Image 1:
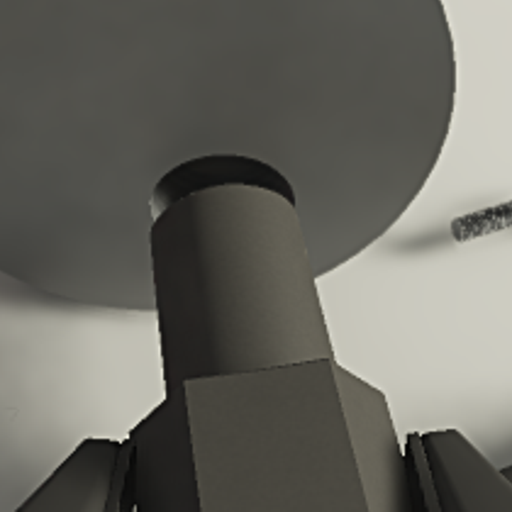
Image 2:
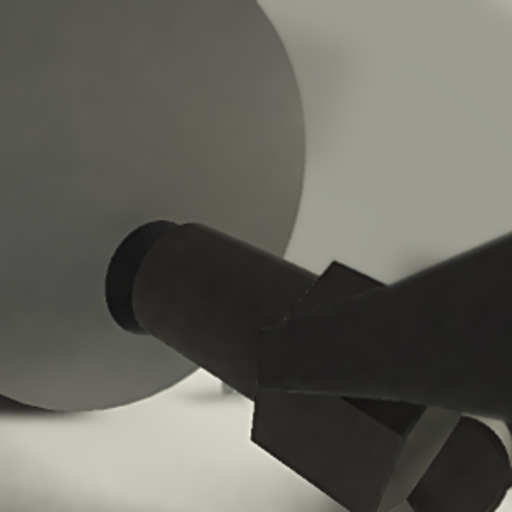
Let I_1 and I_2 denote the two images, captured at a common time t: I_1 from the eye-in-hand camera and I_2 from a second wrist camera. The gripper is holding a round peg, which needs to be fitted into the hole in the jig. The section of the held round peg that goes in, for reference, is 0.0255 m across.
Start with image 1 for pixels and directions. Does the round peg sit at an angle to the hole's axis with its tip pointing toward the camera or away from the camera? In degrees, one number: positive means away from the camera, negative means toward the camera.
-6
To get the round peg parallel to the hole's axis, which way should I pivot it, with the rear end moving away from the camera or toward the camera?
Toward
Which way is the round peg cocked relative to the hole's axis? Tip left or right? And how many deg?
Left, 7°
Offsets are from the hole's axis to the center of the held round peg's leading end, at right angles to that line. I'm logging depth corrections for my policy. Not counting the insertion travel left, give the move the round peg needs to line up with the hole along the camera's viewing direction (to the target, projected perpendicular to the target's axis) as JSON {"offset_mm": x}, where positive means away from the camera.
{"offset_mm": 1.8}
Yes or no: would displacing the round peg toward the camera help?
No
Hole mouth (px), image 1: [222, 207]
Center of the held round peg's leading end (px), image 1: [222, 223]
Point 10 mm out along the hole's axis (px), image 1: [223, 248]
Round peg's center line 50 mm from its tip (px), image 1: [273, 497]
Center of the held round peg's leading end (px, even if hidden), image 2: [174, 277]
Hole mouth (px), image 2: [156, 279]
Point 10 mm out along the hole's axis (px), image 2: [184, 290]
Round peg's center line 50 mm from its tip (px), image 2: [380, 392]
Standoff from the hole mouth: 5.8 mm
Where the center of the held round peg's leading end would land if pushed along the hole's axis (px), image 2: [158, 271]
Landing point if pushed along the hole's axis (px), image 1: [222, 200]
